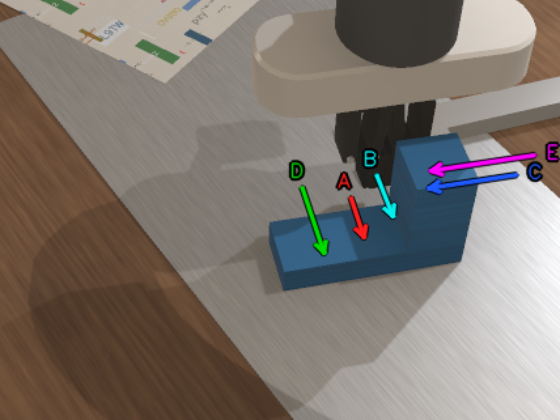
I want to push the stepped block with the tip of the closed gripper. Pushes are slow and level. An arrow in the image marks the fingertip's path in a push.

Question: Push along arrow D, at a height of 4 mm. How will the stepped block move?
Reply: It slides, and turns counterclockwise by about 30° (seen from above).
